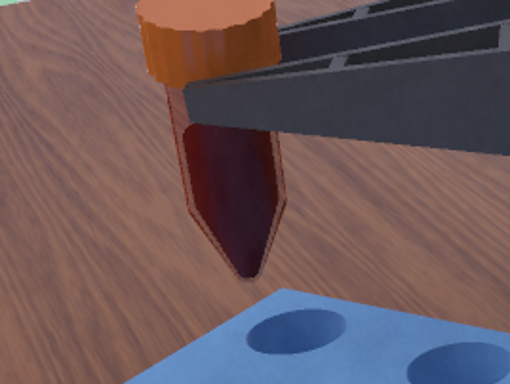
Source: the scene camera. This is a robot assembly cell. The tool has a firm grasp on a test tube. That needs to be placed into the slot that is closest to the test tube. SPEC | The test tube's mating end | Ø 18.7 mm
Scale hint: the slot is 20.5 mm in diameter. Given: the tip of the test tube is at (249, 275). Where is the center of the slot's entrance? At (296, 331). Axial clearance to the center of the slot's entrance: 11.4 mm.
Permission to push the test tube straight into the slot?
No. Tilt the test tube's upper end 3.0° to the left and 11.4° away from the viewer, pivoting on its bottom. Move the test tube 6.9 mm to the right and 5.1 mm toward the viewer. Then slide it straight in.
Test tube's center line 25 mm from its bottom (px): (231, 164)
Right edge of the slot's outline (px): (346, 321)
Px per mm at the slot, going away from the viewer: 2.1
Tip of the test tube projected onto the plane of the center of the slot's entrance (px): (260, 327)
